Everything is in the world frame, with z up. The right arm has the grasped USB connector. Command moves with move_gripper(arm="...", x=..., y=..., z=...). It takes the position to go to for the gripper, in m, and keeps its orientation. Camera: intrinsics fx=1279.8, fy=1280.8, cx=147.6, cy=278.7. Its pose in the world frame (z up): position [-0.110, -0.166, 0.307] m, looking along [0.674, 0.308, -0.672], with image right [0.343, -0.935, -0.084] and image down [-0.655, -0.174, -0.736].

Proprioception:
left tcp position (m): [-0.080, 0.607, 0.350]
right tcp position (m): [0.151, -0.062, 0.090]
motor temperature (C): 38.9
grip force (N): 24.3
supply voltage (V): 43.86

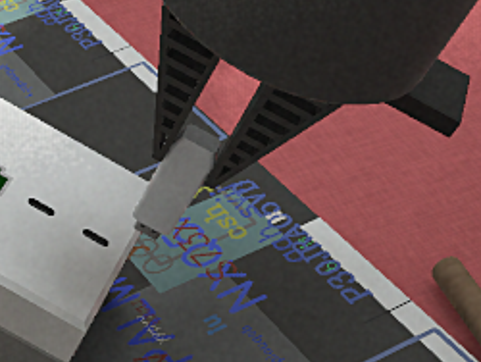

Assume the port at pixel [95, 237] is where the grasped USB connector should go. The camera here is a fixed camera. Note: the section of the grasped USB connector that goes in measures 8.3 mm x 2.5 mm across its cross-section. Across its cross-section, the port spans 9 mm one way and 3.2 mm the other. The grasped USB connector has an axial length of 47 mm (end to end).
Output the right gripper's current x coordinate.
0.151 m

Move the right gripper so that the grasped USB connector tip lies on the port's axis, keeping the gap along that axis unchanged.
move_gripper(arm="right", x=0.147, y=-0.051, z=0.096)

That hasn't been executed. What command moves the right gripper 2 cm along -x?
move_gripper(arm="right", x=0.131, y=-0.062, z=0.090)
